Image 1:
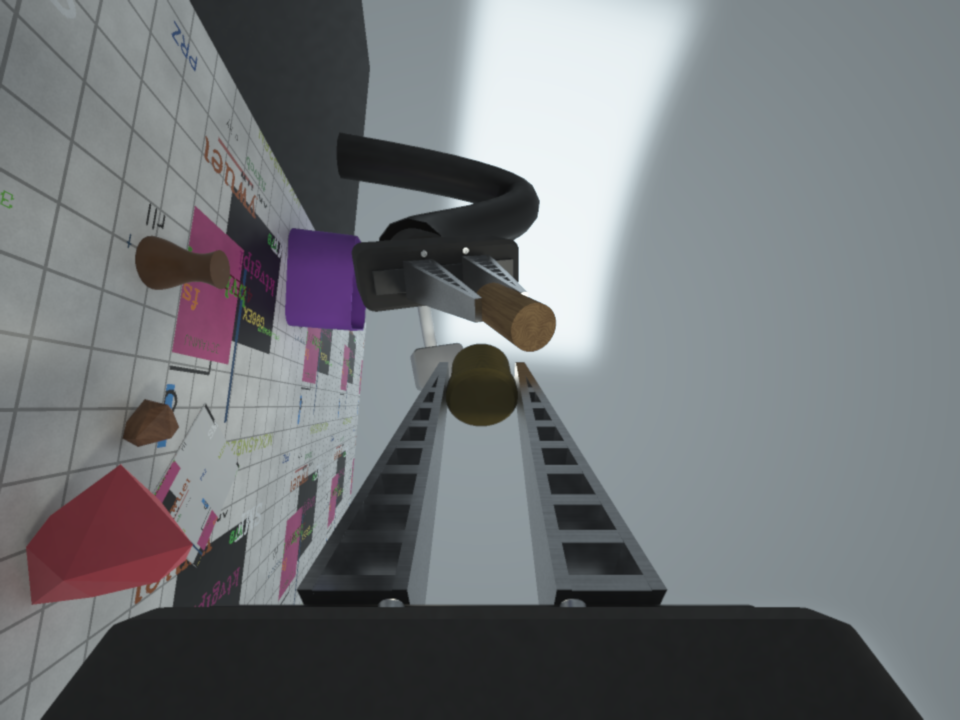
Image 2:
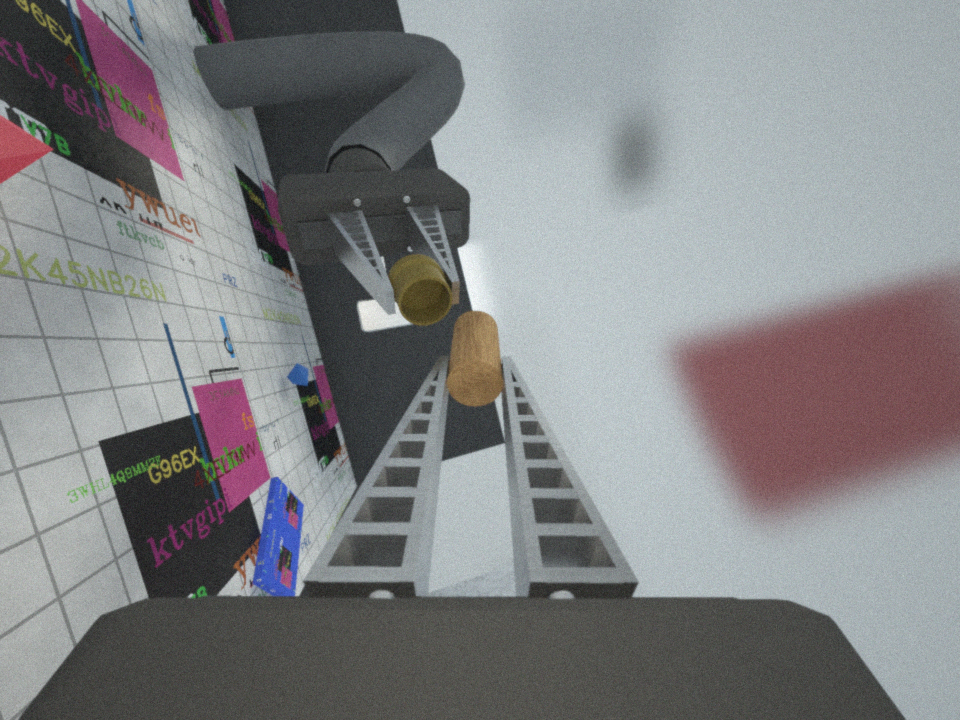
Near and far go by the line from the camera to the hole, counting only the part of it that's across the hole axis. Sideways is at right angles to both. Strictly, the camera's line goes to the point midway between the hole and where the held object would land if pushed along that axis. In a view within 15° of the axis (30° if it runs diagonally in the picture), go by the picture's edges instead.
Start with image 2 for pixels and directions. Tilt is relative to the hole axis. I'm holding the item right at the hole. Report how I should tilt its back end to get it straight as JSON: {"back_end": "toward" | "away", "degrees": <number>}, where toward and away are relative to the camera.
{"back_end": "away", "degrees": 15}
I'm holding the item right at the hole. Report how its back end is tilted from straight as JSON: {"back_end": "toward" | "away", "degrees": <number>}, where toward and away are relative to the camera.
{"back_end": "toward", "degrees": 15}
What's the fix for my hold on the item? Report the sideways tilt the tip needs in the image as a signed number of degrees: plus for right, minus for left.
-15°
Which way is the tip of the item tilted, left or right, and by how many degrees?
Right, 15 degrees
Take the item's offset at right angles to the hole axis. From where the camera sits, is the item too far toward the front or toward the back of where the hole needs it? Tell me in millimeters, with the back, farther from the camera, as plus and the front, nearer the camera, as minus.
+27.3 mm
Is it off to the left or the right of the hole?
right
